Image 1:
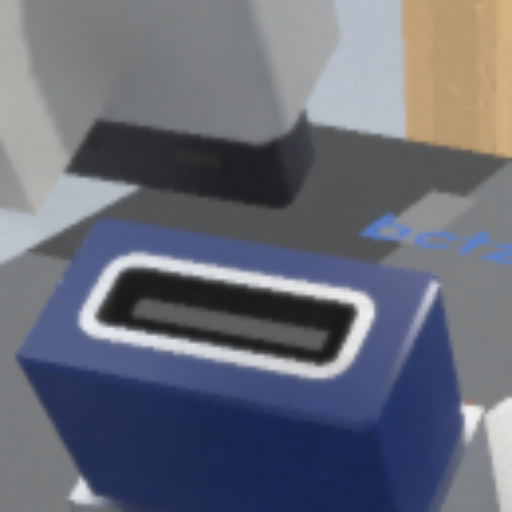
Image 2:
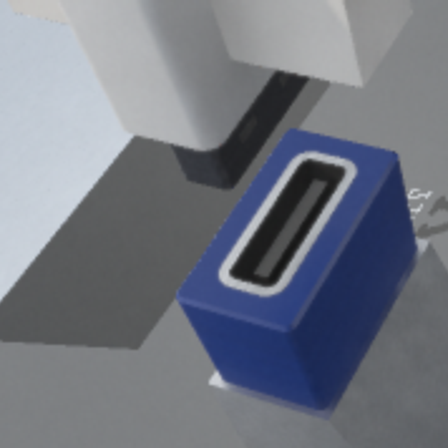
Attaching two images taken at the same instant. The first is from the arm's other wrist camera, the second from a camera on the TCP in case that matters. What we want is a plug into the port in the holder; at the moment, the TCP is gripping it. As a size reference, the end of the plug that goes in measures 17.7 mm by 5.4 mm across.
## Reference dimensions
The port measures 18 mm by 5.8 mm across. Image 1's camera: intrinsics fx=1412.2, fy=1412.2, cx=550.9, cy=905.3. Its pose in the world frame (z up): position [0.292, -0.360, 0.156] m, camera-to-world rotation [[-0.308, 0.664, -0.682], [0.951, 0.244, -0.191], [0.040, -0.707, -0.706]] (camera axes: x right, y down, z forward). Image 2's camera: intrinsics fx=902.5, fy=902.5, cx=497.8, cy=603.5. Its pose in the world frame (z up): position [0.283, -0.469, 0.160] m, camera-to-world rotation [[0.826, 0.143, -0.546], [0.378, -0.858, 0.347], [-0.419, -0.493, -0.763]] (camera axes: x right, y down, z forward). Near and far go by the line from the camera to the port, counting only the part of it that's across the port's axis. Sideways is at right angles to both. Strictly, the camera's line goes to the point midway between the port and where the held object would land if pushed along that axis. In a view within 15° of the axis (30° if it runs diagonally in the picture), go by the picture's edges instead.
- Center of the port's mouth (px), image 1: (225, 314)
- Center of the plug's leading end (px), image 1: (171, 160)
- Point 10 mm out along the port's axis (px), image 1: (178, 185)
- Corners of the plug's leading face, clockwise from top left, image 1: (60, 109), (322, 150), (289, 214), (22, 170)
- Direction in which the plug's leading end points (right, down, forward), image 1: [0.08, 0.40, 0.91]
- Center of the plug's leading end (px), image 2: (252, 122)
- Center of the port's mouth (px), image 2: (289, 221)
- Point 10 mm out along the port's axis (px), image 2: (259, 138)
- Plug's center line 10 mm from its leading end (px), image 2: (214, 17)
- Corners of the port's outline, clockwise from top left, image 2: (303, 157), (350, 168), (273, 290), (225, 276)
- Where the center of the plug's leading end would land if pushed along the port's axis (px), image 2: (288, 220)
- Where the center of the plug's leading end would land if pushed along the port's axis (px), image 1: (227, 313)
